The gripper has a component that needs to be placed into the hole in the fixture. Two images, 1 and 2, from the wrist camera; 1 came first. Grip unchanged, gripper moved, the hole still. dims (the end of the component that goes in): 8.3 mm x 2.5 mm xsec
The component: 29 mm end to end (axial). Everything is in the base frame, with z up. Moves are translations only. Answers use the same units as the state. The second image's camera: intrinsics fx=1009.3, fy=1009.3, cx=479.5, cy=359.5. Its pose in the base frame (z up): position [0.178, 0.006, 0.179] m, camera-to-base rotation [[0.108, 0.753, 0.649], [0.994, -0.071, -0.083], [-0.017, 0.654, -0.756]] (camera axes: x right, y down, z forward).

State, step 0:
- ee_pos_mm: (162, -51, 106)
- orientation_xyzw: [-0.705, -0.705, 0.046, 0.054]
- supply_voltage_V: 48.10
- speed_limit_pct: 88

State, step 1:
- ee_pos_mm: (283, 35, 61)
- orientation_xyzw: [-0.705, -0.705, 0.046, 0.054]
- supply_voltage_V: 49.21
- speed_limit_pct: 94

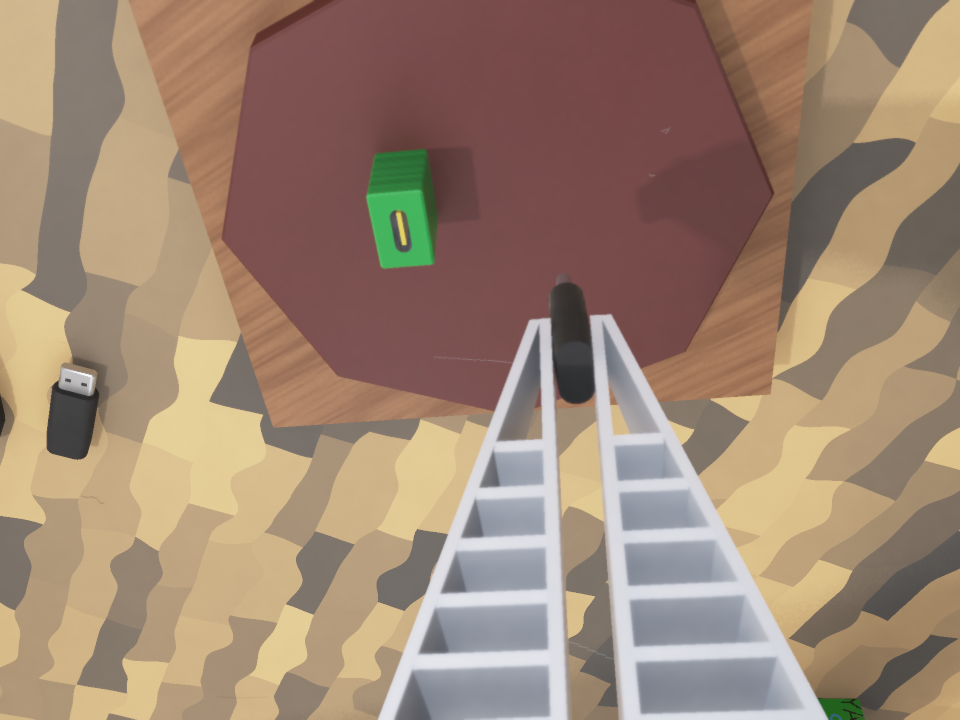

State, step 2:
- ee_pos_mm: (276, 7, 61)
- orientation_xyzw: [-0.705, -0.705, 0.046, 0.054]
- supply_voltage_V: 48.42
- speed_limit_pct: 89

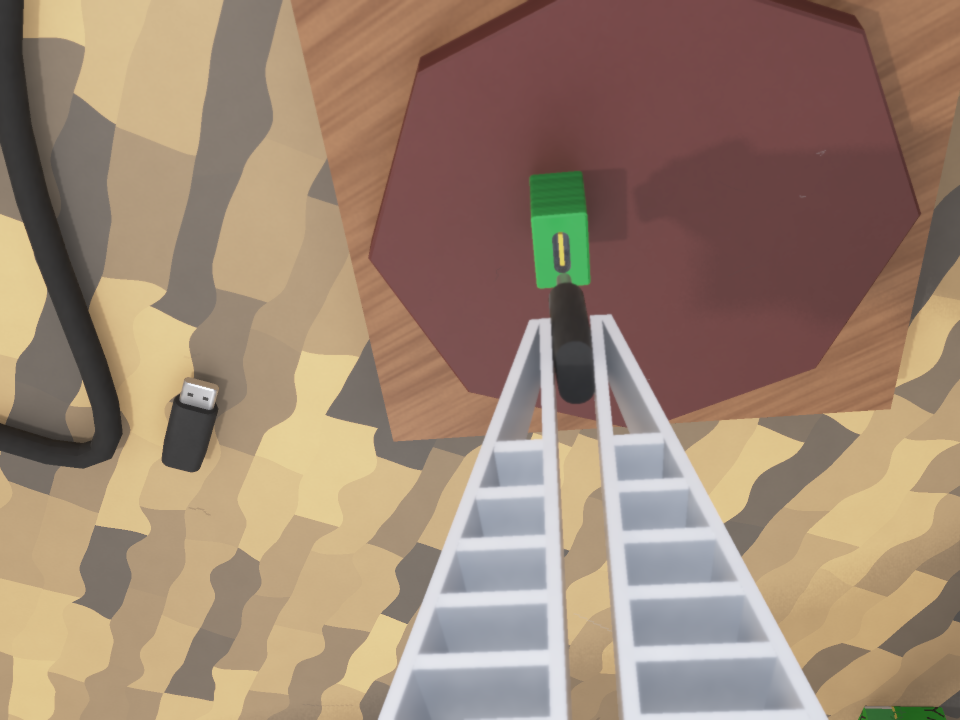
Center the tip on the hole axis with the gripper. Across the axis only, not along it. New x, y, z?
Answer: (276, 7, 61)
